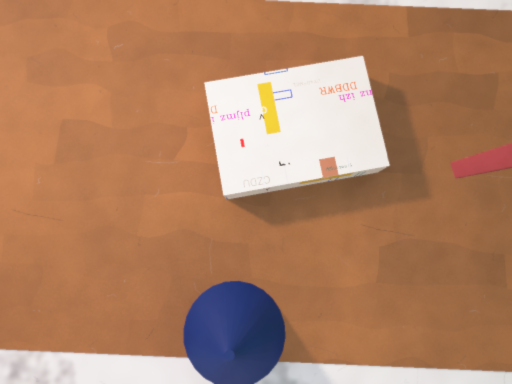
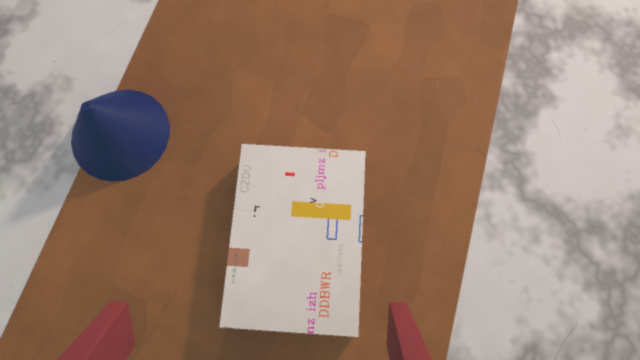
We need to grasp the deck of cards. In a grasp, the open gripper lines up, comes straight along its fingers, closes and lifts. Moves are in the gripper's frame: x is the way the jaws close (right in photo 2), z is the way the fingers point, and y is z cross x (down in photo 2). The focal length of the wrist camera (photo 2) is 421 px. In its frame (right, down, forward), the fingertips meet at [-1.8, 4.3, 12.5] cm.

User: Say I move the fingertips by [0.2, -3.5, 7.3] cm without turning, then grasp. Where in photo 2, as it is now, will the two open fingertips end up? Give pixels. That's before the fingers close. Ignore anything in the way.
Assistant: [197, 145] and [372, 145]

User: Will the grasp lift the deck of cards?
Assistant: No
